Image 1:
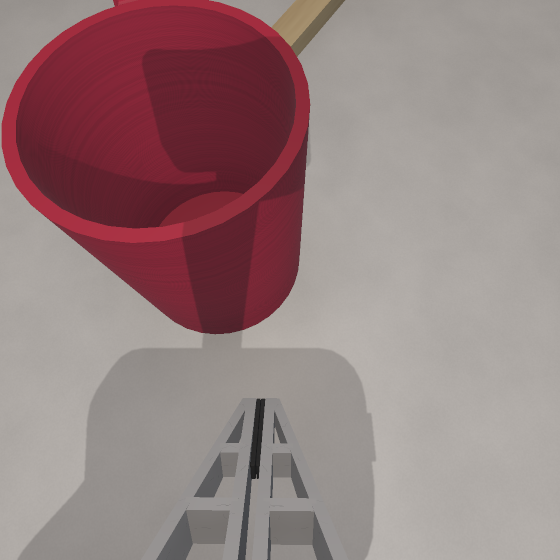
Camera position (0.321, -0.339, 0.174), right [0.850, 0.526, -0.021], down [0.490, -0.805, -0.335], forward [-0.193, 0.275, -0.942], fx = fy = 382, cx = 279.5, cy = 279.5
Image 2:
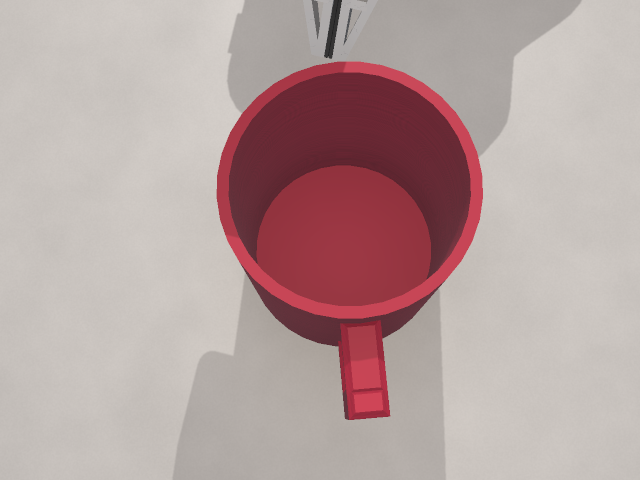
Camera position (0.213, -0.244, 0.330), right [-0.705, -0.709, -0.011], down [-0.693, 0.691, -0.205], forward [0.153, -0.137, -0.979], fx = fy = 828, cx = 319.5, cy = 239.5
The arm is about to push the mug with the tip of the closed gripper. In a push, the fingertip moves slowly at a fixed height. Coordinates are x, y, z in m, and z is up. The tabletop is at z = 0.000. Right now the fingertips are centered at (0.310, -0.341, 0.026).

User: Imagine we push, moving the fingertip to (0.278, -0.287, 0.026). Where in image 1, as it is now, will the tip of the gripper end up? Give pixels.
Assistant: (265, 248)

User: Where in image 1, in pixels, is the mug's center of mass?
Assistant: (199, 200)

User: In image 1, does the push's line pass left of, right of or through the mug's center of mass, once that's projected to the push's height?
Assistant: Right of it

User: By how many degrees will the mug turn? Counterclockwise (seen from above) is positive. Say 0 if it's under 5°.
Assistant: 18

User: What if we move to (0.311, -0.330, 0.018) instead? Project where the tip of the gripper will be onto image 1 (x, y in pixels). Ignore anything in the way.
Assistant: (280, 381)

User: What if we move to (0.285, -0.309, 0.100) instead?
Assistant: (219, 201)
